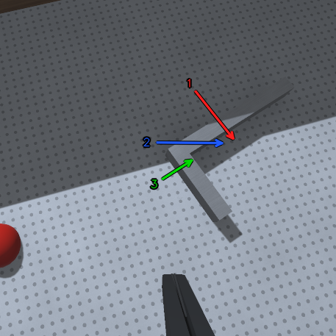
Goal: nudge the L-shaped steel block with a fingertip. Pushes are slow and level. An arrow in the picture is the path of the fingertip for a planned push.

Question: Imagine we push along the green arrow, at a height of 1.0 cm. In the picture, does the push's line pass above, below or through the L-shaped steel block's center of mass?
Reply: Through it

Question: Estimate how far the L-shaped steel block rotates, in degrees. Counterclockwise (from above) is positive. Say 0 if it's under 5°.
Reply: 0
